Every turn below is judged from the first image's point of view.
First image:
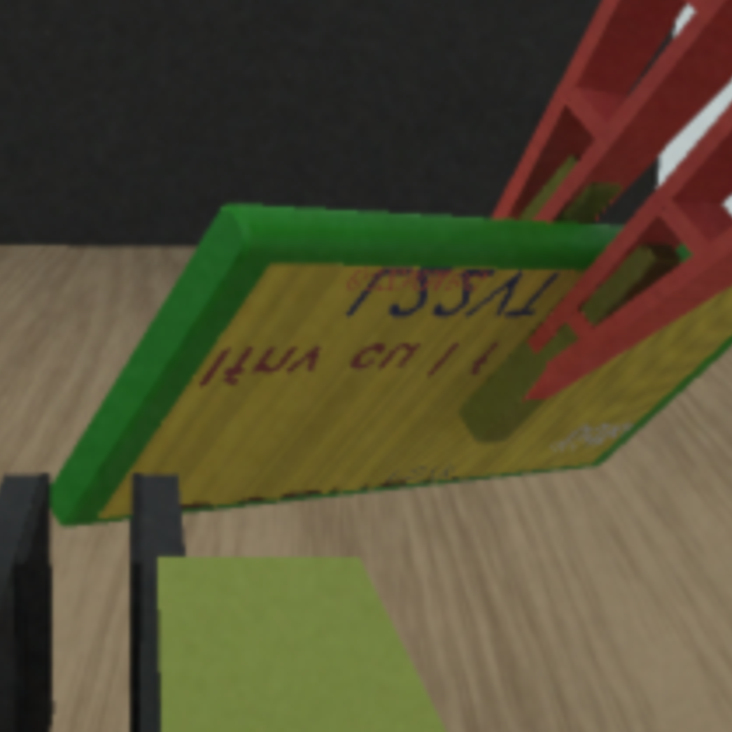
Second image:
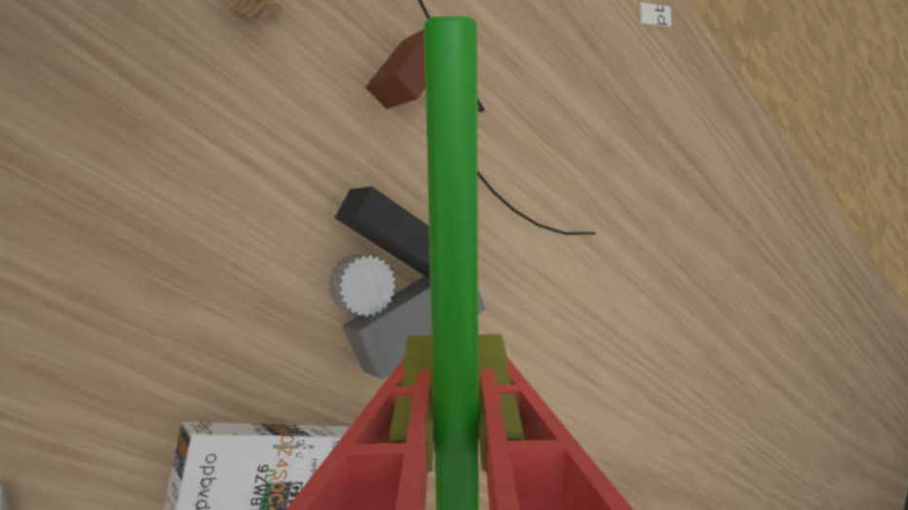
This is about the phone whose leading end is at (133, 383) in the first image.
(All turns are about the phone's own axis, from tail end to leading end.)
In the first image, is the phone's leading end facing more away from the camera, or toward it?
Toward
